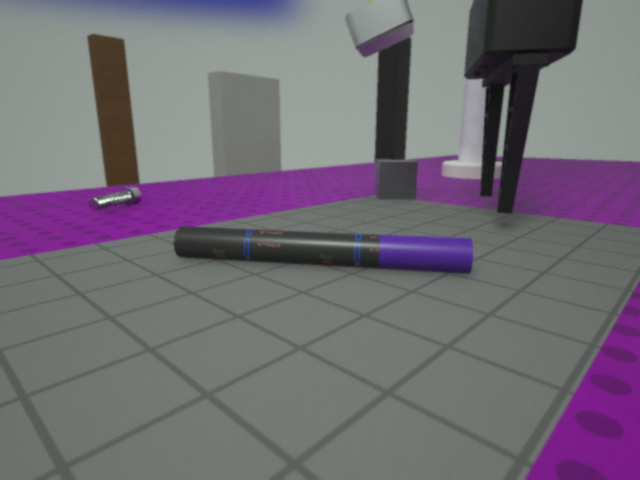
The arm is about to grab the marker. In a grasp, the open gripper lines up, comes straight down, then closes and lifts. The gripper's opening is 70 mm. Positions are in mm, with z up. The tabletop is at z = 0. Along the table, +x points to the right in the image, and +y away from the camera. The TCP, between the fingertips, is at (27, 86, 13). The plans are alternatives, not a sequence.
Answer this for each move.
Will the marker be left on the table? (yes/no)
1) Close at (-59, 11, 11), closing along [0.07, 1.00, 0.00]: yes
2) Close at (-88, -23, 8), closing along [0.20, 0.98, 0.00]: no
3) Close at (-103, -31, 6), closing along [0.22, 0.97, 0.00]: no
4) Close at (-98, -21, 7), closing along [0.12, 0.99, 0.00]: no
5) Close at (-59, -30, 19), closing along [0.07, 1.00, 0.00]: yes
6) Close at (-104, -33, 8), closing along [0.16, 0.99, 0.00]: no
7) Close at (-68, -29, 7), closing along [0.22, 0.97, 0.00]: no
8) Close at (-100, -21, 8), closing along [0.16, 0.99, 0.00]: no
